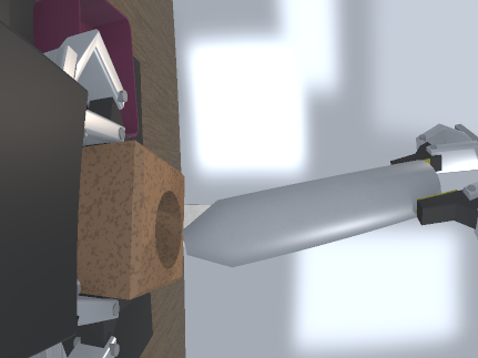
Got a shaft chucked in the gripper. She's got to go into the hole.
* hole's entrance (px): [170, 229]
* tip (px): [184, 242]
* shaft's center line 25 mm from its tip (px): [245, 229]
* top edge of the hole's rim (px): [171, 190]
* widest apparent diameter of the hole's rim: 78 px
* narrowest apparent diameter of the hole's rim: 26 px
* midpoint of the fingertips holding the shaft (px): [405, 189]
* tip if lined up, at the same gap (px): [181, 230]
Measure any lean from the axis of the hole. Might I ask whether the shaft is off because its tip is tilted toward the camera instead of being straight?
Yes
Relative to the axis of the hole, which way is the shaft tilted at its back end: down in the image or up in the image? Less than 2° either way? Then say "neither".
up
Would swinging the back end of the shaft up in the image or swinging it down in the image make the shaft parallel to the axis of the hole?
down
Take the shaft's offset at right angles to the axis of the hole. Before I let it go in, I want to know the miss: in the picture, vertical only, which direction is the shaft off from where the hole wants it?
Down
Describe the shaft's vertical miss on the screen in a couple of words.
Too far down
